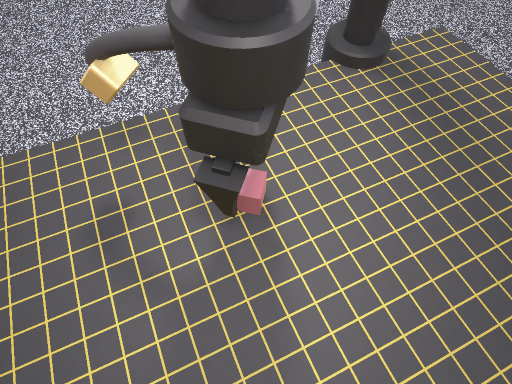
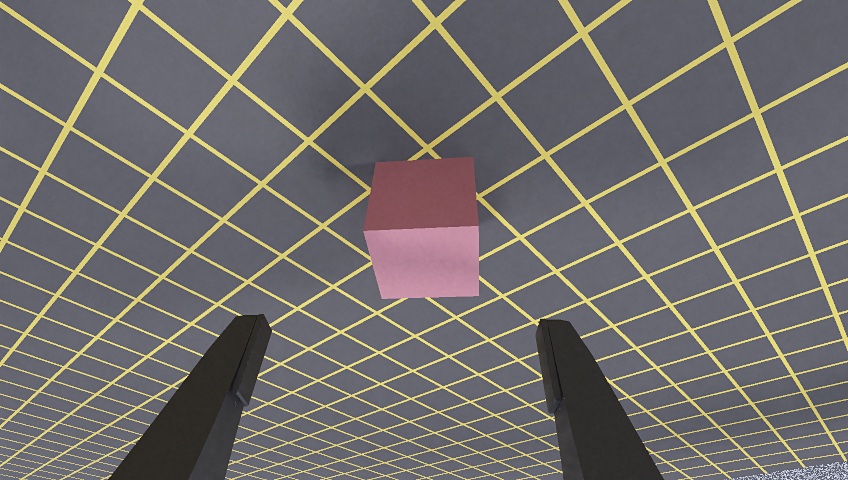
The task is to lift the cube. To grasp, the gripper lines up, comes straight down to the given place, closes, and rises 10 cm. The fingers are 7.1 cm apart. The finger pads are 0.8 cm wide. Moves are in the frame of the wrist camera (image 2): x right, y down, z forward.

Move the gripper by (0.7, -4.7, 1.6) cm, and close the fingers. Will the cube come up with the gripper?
No.
